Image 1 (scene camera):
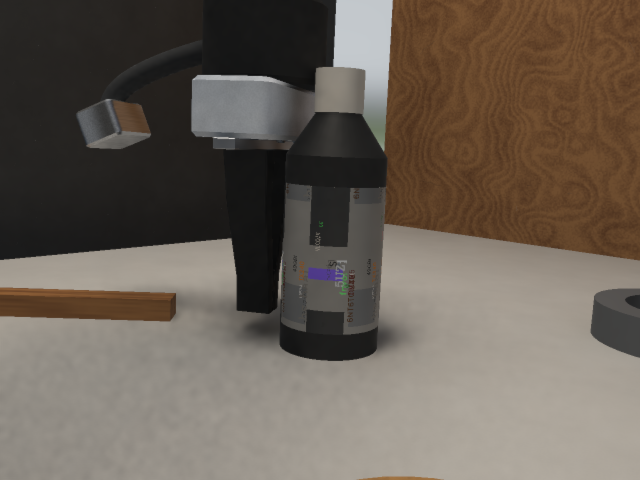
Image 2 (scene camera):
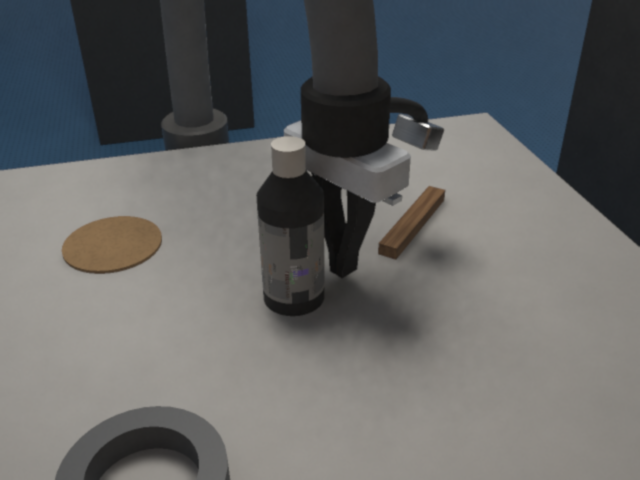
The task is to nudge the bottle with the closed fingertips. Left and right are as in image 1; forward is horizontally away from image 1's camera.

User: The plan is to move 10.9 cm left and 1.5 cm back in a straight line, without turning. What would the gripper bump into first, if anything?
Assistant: Nothing
